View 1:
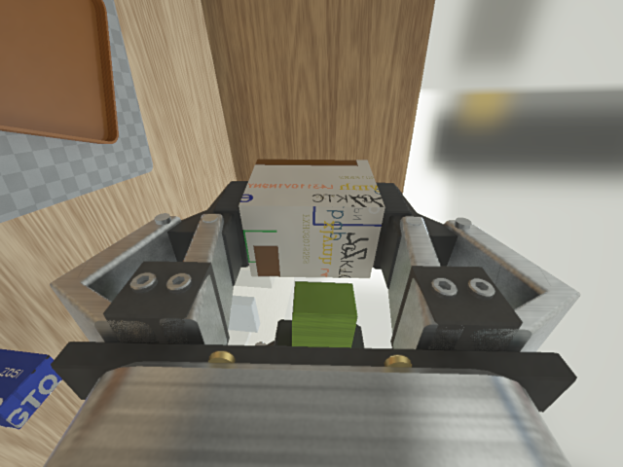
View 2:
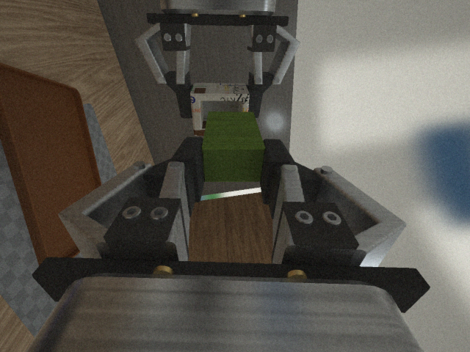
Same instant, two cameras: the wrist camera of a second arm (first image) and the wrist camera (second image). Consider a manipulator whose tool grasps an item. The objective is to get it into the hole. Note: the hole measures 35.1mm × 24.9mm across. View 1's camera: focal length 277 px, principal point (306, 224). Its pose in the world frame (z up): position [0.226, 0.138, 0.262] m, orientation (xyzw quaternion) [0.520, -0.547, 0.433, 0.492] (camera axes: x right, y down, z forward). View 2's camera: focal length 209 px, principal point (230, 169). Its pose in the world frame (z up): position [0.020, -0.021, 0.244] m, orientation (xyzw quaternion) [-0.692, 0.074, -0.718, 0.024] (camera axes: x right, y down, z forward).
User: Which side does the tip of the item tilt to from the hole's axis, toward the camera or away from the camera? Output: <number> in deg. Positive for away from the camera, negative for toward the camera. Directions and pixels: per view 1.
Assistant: 1
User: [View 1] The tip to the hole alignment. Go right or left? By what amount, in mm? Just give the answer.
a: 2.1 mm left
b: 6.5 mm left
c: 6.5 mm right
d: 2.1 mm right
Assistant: b
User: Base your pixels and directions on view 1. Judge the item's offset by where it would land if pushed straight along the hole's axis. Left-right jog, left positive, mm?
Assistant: 6.5 mm
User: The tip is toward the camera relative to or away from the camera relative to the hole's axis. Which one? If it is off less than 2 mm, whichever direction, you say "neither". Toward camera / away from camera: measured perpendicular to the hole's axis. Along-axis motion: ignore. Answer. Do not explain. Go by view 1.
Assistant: toward
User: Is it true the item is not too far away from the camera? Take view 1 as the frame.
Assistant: Yes
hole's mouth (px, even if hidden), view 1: (312, 250)
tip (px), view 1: (324, 296)
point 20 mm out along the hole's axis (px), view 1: (312, 279)
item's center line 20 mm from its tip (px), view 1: (322, 320)
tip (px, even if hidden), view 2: (230, 125)
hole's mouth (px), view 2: (221, 115)
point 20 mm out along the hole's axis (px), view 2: (221, 125)
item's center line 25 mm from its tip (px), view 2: (231, 141)
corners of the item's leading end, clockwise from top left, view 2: (209, 112), (252, 112), (250, 138), (210, 137)
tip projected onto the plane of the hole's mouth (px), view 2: (228, 111)
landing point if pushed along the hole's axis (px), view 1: (327, 255)
